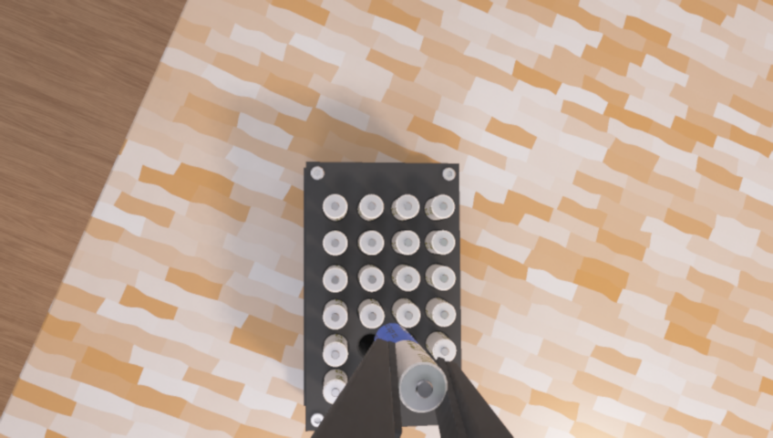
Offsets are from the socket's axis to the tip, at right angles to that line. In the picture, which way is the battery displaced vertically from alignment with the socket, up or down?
Up
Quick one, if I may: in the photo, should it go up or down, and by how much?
Down, 18.7 mm
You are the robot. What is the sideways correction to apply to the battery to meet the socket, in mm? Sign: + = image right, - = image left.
-1.5 mm
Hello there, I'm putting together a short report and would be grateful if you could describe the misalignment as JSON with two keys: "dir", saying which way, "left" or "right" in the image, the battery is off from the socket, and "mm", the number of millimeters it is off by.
{"dir": "right", "mm": 1.5}
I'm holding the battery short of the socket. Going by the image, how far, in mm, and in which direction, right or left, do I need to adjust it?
1.5 mm, left
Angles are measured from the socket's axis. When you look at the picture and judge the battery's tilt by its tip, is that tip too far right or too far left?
The tip is too far left.
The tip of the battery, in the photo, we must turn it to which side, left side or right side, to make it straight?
right
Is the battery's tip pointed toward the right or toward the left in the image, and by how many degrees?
Toward the left, 2°
